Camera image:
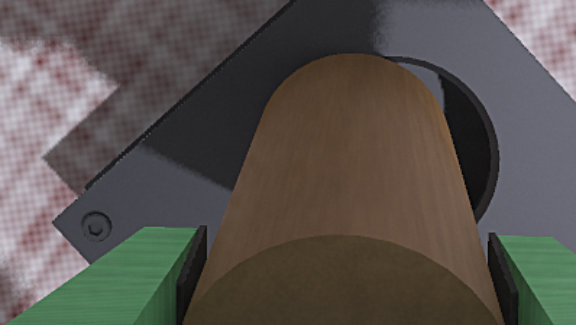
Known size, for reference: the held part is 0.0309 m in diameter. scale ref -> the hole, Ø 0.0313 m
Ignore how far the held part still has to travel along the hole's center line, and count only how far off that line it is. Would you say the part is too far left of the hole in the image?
Yes

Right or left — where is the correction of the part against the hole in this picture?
Right

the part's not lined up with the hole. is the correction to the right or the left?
to the right

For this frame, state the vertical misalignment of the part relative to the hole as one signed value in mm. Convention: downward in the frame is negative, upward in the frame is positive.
+2.0 mm

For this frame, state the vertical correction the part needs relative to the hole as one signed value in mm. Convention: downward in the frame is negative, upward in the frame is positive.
-2.0 mm

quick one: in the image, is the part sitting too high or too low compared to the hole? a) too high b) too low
a
